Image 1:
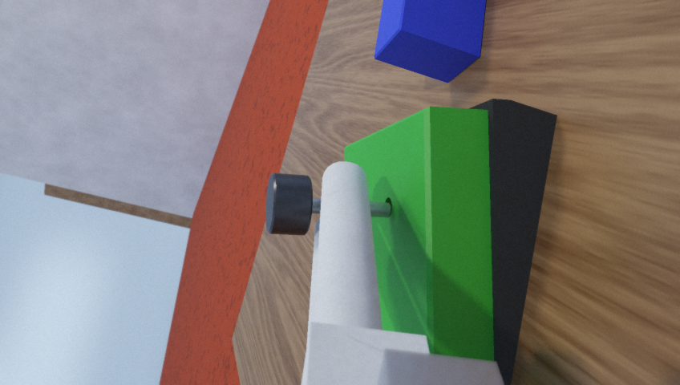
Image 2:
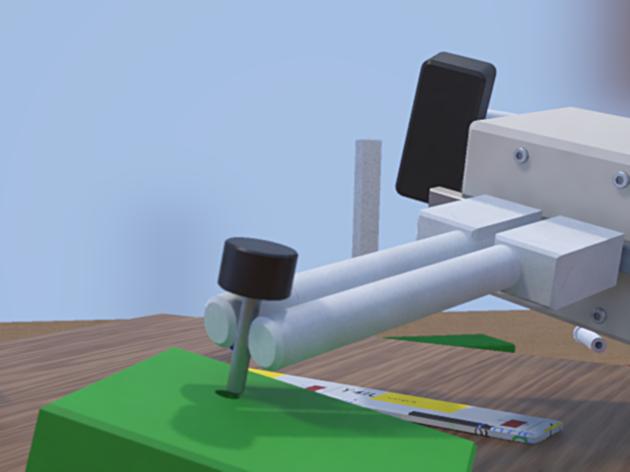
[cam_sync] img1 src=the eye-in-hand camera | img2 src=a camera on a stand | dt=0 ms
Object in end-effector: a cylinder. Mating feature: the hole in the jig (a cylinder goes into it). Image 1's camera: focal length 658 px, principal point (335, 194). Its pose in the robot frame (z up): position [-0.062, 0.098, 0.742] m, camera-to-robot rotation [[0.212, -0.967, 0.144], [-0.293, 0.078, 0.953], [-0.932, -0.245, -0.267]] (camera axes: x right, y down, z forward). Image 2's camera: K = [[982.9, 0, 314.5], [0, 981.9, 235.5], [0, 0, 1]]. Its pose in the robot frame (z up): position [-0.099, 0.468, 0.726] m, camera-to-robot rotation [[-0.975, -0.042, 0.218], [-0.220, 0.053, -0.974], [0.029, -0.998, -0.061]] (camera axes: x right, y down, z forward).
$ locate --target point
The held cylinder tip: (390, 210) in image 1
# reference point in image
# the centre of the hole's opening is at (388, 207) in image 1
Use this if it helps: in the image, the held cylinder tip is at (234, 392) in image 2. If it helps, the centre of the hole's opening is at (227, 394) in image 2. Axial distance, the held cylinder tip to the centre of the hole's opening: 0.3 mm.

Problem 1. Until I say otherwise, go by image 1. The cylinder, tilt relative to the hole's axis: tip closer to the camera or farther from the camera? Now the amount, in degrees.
4° closer
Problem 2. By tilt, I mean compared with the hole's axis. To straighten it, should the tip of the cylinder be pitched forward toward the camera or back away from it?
The tip should be pitched back away from the camera.
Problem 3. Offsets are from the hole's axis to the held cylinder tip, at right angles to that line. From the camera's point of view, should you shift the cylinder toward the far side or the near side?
The far side
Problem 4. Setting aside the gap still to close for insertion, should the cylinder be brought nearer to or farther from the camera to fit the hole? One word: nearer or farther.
farther
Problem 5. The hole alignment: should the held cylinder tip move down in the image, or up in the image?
up
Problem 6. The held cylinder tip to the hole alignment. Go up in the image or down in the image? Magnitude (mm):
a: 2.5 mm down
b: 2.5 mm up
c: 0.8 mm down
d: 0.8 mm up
d
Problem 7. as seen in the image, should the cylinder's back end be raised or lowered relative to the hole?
it should be lowered.
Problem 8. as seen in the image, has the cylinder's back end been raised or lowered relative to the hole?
it's been raised.
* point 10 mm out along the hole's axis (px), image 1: (354, 206)
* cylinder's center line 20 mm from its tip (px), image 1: (318, 206)
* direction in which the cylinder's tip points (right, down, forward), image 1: [0.97, 0.06, 0.23]
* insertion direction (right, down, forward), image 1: [0.96, 0.02, 0.29]
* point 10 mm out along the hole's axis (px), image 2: (238, 350)
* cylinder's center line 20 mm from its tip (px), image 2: (251, 304)
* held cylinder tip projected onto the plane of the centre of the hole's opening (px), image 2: (234, 393)
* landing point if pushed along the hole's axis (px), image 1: (391, 210)
